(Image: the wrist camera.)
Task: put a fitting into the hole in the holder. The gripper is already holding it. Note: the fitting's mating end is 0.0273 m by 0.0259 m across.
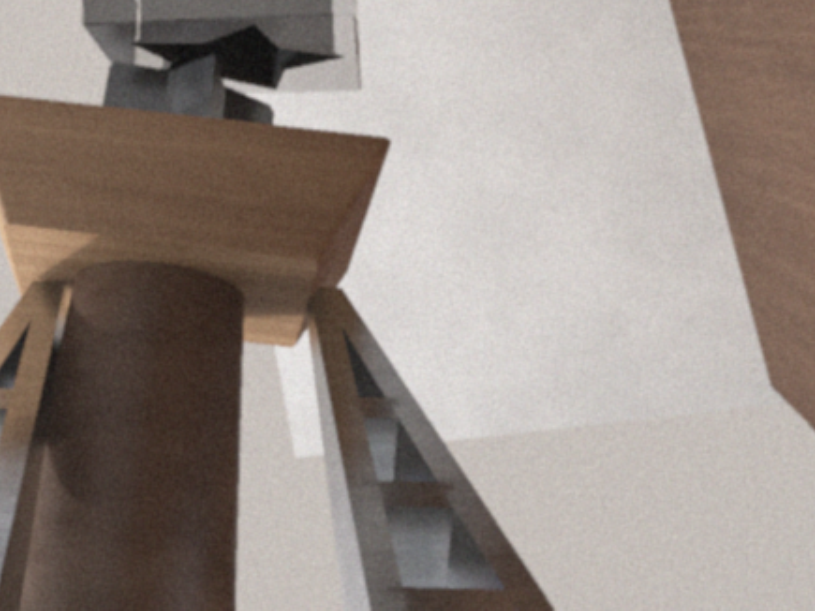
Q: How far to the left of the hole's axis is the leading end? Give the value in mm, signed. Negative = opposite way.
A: 7.4

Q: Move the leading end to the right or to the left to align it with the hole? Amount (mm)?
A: 7.4 mm right

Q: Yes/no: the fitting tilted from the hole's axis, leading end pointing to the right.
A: Yes

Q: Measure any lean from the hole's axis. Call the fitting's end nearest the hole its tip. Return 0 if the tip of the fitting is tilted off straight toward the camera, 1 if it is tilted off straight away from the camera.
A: 1

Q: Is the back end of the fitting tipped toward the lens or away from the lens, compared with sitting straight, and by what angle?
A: Toward the lens, 15°

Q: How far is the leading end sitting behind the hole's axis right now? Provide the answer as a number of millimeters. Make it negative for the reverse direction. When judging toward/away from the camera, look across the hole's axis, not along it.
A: 3.9

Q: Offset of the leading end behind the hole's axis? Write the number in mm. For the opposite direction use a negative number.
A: 3.9

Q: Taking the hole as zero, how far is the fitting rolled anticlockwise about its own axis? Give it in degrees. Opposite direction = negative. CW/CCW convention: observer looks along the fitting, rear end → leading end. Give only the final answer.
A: -10
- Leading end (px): (184, 95)
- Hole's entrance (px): (232, 61)
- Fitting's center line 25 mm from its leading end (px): (165, 244)
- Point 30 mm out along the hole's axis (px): (232, 257)
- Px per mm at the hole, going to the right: 6.4
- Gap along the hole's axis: 4.5 mm
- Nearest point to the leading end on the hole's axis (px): (232, 89)
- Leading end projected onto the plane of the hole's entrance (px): (185, 68)
